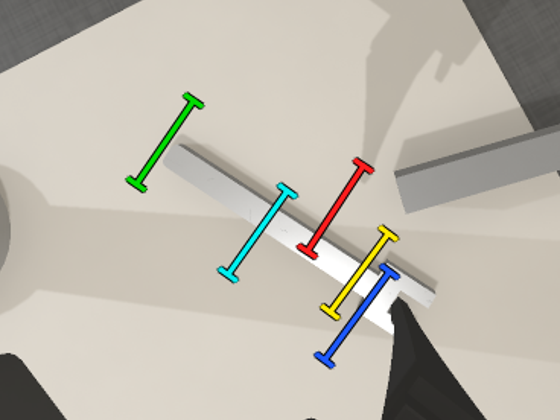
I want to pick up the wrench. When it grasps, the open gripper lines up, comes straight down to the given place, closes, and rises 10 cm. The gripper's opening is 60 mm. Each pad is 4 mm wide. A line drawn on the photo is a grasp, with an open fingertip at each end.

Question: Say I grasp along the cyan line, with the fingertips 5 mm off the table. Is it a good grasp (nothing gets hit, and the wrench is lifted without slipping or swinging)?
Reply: Yes
